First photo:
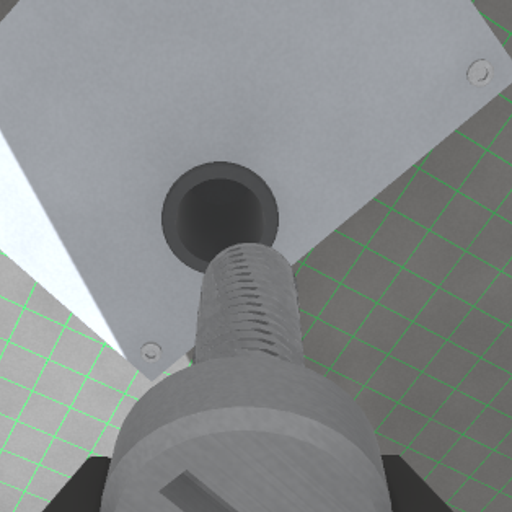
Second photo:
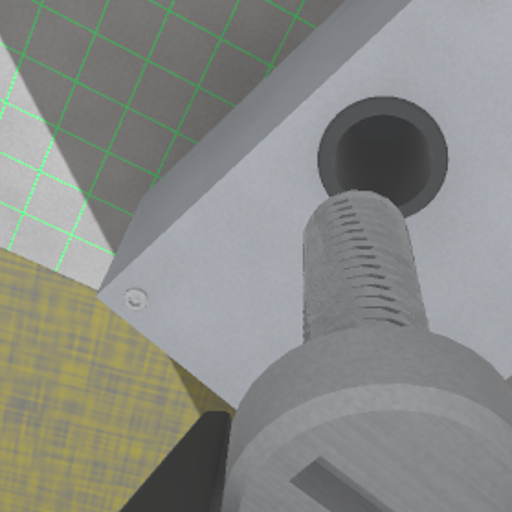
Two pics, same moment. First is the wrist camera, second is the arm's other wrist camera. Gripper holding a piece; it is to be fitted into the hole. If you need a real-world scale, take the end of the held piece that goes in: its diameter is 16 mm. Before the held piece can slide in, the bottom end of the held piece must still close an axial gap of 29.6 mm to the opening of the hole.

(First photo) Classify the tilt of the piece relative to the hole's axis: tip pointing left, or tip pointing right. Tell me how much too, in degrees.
Right, 2°
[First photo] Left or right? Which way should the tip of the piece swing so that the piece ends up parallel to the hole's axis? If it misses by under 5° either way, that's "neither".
neither
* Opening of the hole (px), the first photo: (220, 222)
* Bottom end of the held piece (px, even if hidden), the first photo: (249, 285)
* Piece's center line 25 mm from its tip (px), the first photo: (248, 360)
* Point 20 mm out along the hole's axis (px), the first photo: (220, 262)
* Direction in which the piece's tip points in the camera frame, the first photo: [0.02, -0.53, 0.85]
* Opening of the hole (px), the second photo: (383, 163)
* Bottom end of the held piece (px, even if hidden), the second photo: (356, 237)
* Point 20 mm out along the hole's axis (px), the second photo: (386, 210)
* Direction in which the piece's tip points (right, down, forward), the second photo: [-0.05, -0.53, 0.85]
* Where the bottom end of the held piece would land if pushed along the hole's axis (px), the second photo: (355, 163)
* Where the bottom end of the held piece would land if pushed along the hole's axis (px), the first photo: (244, 221)
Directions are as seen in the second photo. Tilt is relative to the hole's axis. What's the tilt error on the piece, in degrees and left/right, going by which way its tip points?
2° left
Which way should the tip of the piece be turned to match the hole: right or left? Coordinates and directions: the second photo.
Right
